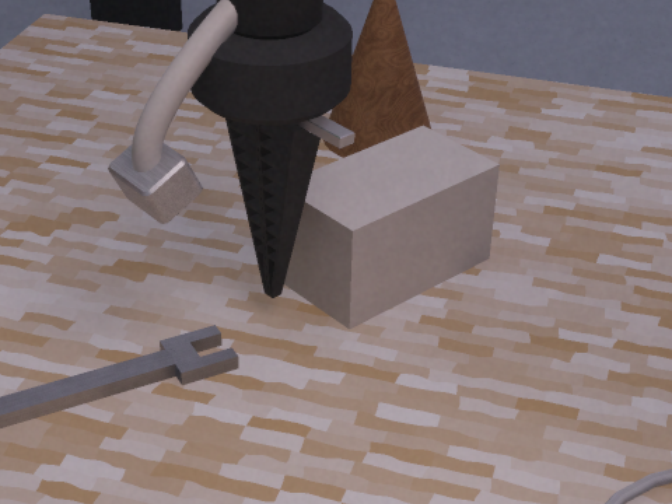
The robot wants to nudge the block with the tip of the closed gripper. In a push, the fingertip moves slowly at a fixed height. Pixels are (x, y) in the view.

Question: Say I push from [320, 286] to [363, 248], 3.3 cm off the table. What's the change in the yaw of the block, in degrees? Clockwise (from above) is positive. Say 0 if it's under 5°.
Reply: 0
